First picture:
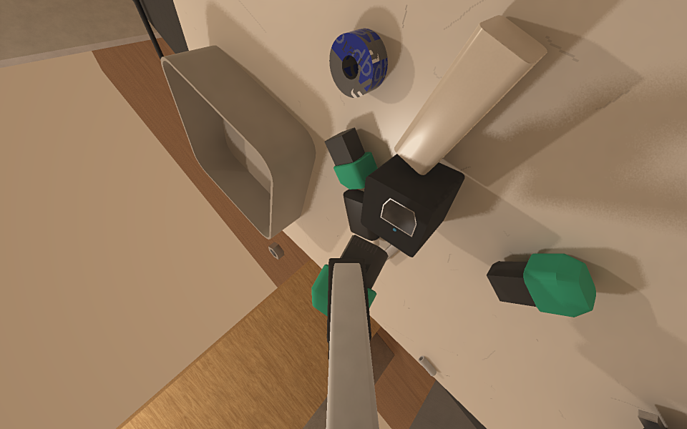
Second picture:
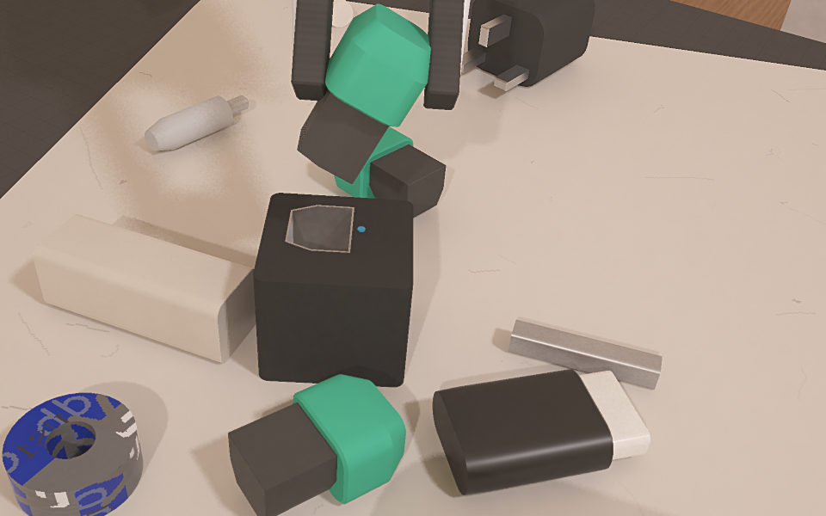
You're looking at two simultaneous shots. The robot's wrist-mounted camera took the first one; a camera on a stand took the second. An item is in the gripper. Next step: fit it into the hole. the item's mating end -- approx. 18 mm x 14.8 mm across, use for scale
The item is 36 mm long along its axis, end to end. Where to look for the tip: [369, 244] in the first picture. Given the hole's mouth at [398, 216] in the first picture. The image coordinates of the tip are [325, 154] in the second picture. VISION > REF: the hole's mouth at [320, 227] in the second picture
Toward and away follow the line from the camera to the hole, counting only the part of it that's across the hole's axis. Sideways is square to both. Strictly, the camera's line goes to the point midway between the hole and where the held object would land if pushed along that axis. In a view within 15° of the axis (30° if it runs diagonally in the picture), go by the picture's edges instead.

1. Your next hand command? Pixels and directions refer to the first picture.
Tilt the item's back end 17° toward the top of the picture and 24° nearer to the camera, pivoting on its tip. Shift the item 1.5 mm nearer to the camera. Then slide it straight in.
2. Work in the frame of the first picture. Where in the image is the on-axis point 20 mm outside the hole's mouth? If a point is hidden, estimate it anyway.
[374, 240]
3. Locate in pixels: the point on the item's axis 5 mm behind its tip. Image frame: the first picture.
[364, 253]
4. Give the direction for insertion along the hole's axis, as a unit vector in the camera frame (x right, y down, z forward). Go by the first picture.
[0.68, -0.55, 0.49]
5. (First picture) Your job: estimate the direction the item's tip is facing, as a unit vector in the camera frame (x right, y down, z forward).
[0.49, -0.86, 0.15]
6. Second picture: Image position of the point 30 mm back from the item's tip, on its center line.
[390, 48]
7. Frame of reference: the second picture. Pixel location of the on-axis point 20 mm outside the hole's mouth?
[320, 161]
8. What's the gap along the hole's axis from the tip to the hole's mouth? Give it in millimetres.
22.5 mm
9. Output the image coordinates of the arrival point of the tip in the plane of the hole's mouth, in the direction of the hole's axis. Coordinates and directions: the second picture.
[325, 229]
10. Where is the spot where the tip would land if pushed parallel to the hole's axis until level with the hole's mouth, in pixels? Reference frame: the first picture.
[396, 217]
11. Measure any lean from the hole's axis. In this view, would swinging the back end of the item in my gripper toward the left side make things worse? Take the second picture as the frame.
No
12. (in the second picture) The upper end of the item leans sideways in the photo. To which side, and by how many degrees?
Right, 28°
